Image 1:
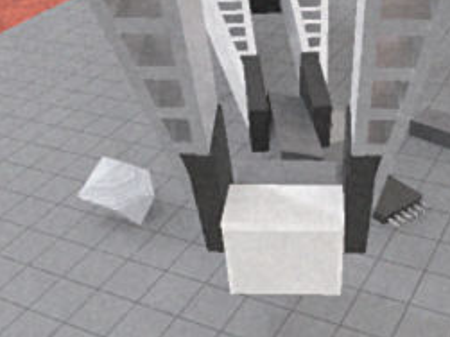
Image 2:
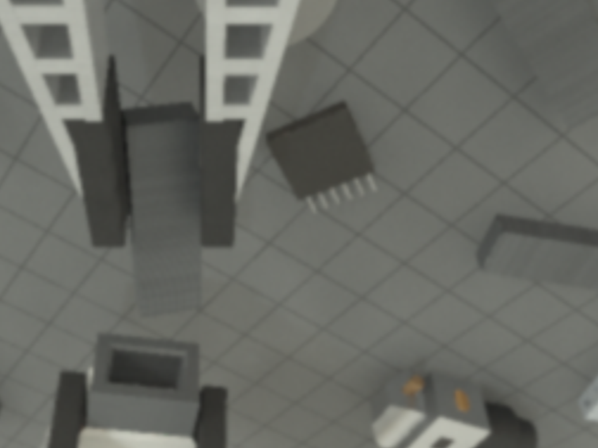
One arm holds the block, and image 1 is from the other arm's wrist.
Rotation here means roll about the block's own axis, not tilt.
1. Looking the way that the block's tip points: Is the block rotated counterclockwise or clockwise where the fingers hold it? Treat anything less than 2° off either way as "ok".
Counterclockwise
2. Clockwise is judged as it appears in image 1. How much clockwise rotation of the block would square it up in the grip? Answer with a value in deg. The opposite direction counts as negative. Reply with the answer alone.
-14
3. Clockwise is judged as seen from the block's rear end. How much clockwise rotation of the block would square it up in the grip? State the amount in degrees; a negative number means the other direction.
14
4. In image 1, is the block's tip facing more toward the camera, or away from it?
Toward
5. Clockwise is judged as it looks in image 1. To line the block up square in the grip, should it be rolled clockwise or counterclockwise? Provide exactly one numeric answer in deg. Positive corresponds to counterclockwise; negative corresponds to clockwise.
14
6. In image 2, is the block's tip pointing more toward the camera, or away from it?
Away
